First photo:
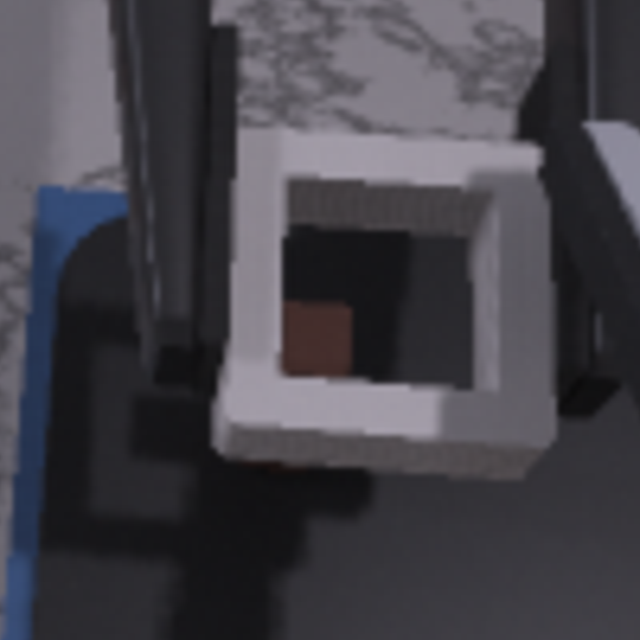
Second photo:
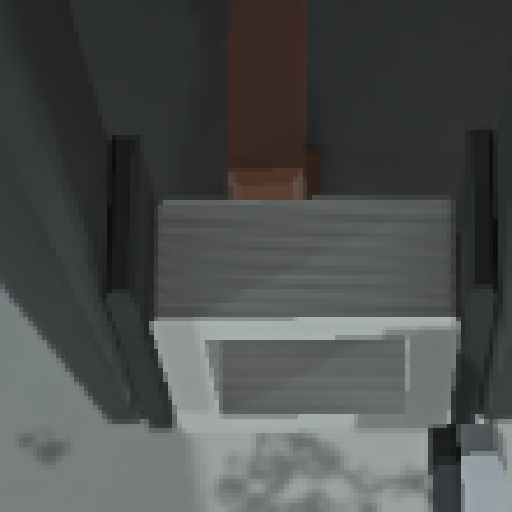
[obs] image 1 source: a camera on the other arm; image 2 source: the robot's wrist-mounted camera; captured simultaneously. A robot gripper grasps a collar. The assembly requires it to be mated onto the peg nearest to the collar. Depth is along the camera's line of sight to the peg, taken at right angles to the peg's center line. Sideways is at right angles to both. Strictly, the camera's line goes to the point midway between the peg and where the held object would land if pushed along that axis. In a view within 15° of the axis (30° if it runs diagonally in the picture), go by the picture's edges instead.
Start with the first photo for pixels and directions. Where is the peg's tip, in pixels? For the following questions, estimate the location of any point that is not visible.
(313, 335)
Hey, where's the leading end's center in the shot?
(370, 323)
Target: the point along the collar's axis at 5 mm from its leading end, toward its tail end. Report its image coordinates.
(380, 302)
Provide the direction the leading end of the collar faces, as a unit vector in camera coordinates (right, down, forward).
[0.05, 0.40, 0.92]
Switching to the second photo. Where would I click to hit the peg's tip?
(266, 198)
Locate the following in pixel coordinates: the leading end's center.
(310, 267)
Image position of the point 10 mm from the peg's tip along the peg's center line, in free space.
(265, 311)
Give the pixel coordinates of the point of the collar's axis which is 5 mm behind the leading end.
(310, 324)
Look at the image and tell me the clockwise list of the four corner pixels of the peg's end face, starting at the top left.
(238, 185), (291, 184), (294, 210), (242, 211)
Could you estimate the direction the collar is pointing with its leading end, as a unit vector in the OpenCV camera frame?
[0.01, -0.98, 0.22]
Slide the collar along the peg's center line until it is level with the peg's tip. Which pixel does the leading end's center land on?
(310, 201)
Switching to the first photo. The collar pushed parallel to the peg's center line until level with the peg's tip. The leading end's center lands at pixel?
(358, 346)
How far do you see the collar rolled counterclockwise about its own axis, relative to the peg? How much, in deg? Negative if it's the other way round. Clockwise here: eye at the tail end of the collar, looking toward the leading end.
0
